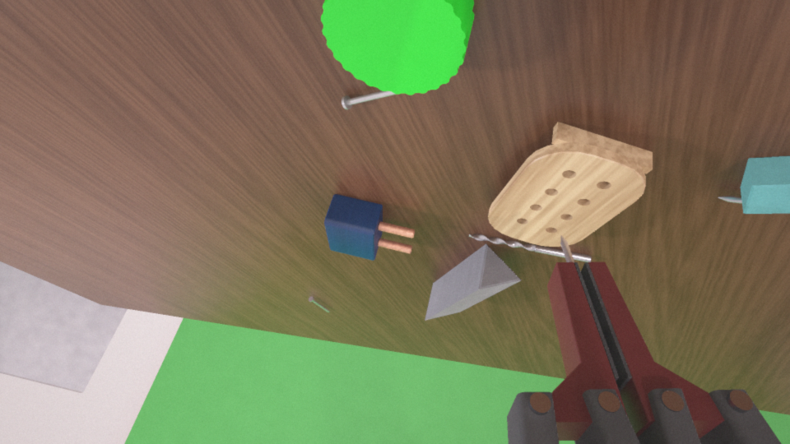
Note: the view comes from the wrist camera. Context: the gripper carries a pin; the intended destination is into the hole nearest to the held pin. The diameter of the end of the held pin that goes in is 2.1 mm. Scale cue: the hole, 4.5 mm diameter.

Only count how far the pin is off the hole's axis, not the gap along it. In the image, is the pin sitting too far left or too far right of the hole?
Left
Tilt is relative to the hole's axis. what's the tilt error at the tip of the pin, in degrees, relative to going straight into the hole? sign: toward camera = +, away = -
-12°
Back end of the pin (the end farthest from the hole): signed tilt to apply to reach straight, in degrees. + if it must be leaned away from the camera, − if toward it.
12°
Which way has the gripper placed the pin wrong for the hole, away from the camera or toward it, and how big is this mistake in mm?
Away from the camera, 4.1 mm.
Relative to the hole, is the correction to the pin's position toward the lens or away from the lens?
Toward the lens
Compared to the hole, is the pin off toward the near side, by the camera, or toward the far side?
Toward the far side, 4.1 mm.
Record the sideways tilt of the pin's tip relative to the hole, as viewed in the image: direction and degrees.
Left, 18°
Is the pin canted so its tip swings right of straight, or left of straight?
Left
